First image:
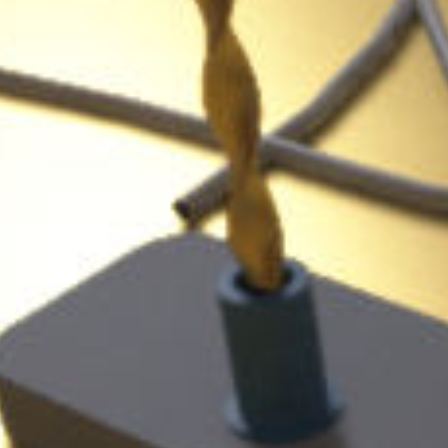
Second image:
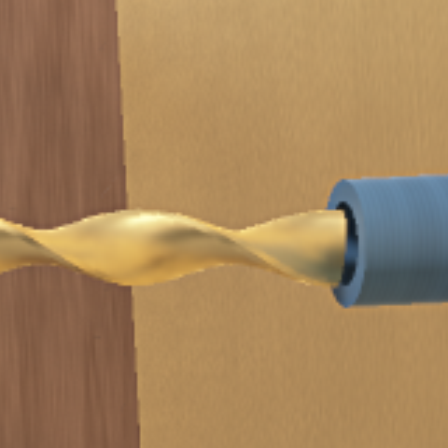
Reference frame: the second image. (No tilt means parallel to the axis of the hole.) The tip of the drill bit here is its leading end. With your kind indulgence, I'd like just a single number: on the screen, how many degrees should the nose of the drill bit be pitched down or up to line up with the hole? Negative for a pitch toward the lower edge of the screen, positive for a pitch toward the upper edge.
+3°
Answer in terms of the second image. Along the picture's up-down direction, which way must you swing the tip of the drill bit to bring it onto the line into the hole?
Upward
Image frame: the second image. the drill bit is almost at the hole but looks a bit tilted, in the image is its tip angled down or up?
its tip is angled down.
